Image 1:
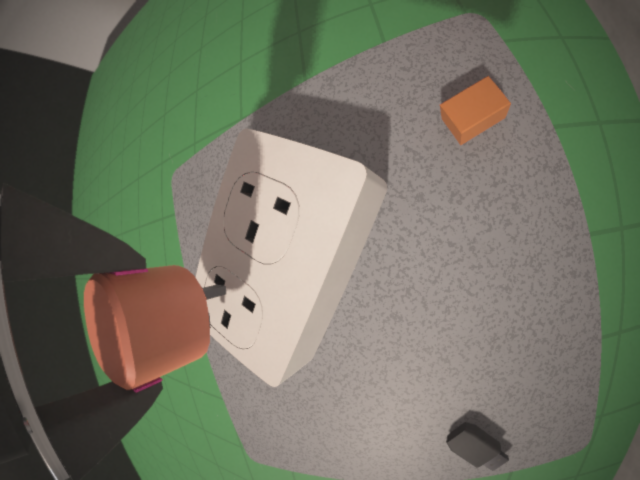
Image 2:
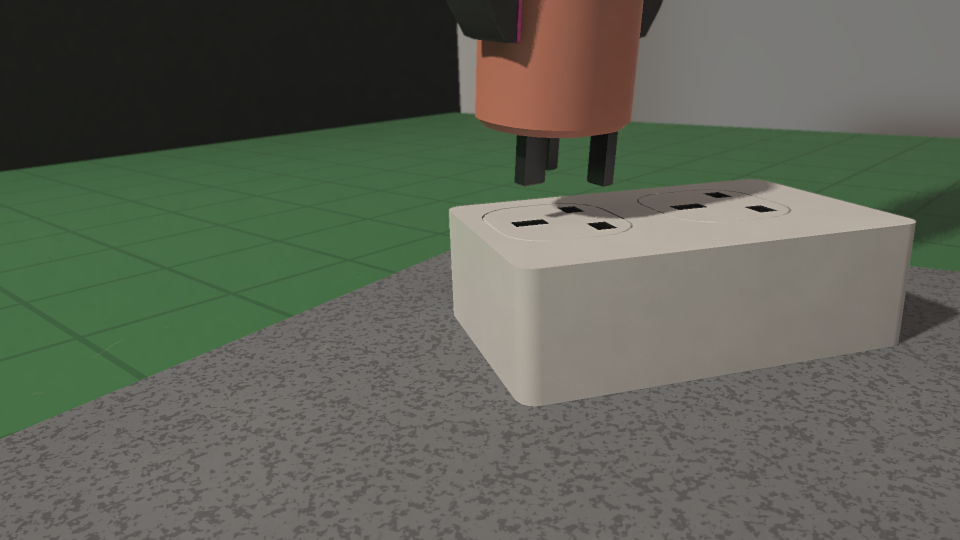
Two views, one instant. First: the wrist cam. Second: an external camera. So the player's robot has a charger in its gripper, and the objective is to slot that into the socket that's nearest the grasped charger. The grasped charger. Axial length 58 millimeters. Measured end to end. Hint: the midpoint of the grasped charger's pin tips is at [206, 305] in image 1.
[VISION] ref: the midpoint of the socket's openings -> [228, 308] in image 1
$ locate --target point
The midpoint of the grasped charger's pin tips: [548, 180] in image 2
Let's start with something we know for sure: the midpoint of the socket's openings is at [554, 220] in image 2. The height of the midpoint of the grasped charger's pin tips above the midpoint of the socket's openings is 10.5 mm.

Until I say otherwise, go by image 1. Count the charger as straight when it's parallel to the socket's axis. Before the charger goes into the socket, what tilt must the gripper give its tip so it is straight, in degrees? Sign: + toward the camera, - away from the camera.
+5°
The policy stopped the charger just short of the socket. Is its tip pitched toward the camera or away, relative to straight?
Its tip is pitched away from the camera.
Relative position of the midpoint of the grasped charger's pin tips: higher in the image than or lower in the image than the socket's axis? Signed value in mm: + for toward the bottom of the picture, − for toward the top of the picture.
-4
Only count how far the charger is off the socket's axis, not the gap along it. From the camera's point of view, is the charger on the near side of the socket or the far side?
The far side.
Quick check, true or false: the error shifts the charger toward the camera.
False
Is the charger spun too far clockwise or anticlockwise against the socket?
anticlockwise
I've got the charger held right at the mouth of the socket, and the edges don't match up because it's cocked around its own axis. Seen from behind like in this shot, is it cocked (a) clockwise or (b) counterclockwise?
b
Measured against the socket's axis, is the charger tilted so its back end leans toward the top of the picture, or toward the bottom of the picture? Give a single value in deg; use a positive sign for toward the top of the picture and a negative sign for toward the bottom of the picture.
-2
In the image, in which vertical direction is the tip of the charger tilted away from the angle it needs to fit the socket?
Up
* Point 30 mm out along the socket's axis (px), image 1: [181, 321]
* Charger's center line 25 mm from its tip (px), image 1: [168, 316]
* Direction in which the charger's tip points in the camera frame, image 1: [0.36, 0.00, 0.93]
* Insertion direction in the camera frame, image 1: [0.45, -0.01, 0.89]
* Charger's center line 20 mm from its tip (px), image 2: [553, 110]
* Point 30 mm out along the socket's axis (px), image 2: [554, 113]
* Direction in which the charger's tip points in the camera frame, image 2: [-0.03, 0.93, 0.36]
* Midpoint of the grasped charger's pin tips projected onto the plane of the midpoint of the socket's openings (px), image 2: [548, 216]
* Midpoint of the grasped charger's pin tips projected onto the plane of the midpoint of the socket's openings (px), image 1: [221, 301]
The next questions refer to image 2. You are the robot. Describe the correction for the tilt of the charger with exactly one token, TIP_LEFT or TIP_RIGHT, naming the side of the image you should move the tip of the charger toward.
TIP_RIGHT
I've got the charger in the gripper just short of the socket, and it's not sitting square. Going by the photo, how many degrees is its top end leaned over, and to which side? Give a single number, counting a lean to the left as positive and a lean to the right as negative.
-4°
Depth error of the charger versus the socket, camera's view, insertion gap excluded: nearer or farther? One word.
farther
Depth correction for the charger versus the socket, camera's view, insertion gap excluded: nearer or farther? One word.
nearer
